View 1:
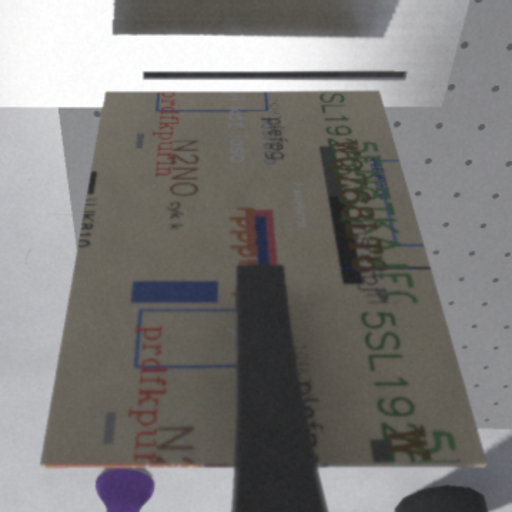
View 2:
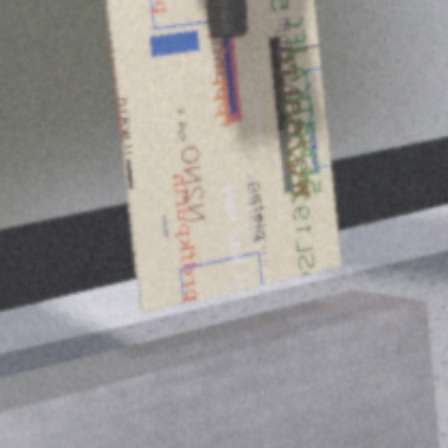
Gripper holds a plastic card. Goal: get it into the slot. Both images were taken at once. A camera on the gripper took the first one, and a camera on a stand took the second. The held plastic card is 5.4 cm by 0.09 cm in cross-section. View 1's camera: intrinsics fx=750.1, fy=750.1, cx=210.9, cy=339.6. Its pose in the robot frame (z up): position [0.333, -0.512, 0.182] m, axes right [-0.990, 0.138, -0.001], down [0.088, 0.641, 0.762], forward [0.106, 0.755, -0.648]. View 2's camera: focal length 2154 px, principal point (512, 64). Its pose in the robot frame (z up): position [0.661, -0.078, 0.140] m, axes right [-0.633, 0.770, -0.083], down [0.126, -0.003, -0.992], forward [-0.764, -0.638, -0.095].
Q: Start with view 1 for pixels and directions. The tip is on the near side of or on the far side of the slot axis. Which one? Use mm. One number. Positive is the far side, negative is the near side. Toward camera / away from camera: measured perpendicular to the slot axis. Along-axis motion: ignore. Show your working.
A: View 1: tip at (242, 92), slot at (274, 75)
View 2: tip at (244, 289), slot at (281, 330)
Let g be the gap along the axis, d the offset away from view 1's camera, and s the offset to the right in view 1
s ≈ -6.7 mm
In view 1 it looks 2.2 mm out along the axis: 0.51 g + 0.86 d + 0.03 s = 2.2
In view 2 it looks 9.9 mm out along the axis: 0.98 g - 0.15 d + 0.14 s = 9.9
Solving: g = 10.5 mm, d = -3.5 mm
Answer: -3.5
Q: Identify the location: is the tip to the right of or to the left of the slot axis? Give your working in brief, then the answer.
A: Tip at (242, 92), slot at (274, 75)
Gap along the axis ≈ 10.6 mm
Pushed straight in, it lands at (240, 64)
Its miss has a component of 32.6 px left
Scale that way ≈ 4.83 px/mm
Offset = 32.6 / 4.83 = 6.7 mm
Answer: left
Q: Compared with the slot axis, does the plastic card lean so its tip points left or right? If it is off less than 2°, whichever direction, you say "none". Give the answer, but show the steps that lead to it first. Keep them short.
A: Tip at (242, 92)
30 mm back along its center line: (247, 184)
If it were straight, that would be at (246, 188)
The difference has a component of 1.2 px right
At about 5.86 px/mm, that's 1.2 / 5.86 = 0.2 mm
Its rear end leans asin(0.2 / 30) = 0° that way
Answer: none
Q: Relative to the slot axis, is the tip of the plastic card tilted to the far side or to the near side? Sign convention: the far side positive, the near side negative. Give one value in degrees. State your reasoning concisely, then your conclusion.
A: If it were straight, the plastic card would be seen about 31° from end-on
It's seen about 30° from end-on
Its rear end leans 31 - 30 = 1° to the near side, so its tip points to the far side
Answer: +1
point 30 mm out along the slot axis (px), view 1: (282, 163)
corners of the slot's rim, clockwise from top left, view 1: (148, 72), (400, 72), (399, 78), (148, 78)
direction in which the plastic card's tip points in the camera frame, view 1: [0.00, -0.75, 0.67]
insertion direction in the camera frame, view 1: [0.00, -0.76, 0.65]
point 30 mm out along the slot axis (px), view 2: (268, 198)
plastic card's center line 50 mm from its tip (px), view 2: (220, 66)
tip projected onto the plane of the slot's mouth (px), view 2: (248, 335)
